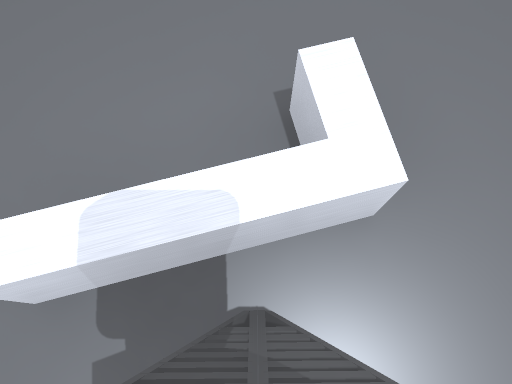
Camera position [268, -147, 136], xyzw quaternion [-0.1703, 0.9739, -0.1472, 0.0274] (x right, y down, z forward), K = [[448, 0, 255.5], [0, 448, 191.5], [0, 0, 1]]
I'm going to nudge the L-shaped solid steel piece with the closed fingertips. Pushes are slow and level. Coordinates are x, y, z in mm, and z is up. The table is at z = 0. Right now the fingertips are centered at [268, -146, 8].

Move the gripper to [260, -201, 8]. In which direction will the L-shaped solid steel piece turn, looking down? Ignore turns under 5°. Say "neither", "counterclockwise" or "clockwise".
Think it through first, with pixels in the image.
The push goes from [257, 335] to [343, 165].
In the image, it goes mostly up.
The center of mass is at [224, 199]. Projected to the push's height, it's at [226, 208].
The push's line passes right of the center of mass.
Pushing up, right of the center of mass, turns it counterclockwise.
Answer: counterclockwise
